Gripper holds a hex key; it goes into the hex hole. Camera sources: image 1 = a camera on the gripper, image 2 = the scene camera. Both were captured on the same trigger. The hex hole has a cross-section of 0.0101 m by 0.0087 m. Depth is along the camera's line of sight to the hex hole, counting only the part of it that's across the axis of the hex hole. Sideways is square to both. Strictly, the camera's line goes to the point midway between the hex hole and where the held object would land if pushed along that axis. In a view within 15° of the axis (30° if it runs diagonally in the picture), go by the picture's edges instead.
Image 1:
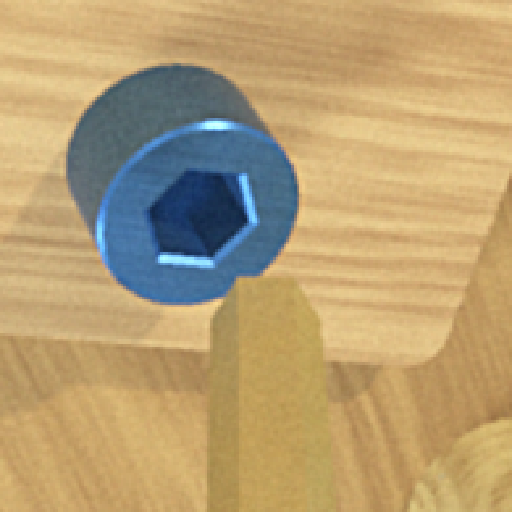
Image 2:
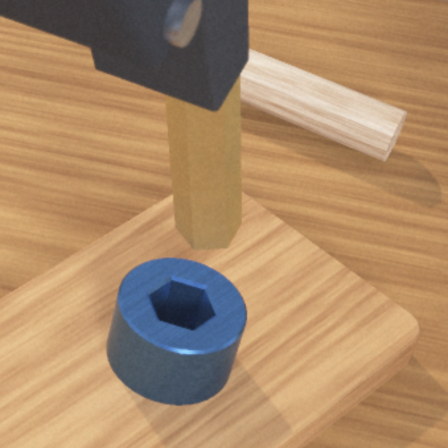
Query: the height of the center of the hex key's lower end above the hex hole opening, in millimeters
15.4
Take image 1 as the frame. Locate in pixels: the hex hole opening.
(201, 218)
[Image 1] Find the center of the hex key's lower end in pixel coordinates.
(265, 316)
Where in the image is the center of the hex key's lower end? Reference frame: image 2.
(208, 227)
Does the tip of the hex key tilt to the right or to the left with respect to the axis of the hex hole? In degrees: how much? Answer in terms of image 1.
14° right
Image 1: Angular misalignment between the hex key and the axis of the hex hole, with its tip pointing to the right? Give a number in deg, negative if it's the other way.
14
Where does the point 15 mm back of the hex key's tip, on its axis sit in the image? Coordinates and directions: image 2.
(205, 167)
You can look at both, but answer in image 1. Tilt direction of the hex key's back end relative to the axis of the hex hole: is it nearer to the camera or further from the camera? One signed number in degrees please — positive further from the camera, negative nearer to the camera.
-13
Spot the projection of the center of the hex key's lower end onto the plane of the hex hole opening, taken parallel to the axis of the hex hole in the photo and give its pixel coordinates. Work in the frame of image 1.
(209, 222)
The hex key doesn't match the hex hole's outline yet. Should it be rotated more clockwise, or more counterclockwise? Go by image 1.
It should be rotated more clockwise.
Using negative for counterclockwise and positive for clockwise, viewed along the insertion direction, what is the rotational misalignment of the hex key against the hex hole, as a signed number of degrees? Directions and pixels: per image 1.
-17°
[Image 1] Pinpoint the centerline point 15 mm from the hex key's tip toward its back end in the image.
(268, 414)
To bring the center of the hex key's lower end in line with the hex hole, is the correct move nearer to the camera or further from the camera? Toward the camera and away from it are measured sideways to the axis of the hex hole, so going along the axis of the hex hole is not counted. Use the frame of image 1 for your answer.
Nearer
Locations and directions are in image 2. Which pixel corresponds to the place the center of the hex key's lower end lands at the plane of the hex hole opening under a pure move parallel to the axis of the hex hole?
(188, 301)
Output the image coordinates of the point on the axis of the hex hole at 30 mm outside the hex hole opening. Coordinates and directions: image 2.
(223, 151)
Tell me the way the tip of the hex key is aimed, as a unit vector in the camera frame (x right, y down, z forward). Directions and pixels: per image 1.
[0.00, -0.37, 0.93]
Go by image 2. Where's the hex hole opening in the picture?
(182, 302)
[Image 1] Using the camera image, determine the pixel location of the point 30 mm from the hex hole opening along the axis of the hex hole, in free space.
(319, 415)
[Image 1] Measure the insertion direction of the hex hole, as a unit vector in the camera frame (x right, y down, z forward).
[-0.31, -0.43, 0.85]
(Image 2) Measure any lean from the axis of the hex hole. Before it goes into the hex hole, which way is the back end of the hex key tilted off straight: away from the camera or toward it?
The back end is tilted 17° toward the camera.
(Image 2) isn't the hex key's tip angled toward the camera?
no
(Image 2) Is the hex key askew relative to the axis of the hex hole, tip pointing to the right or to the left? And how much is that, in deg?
9° right
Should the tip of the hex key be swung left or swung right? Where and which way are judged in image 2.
It should be swung left.
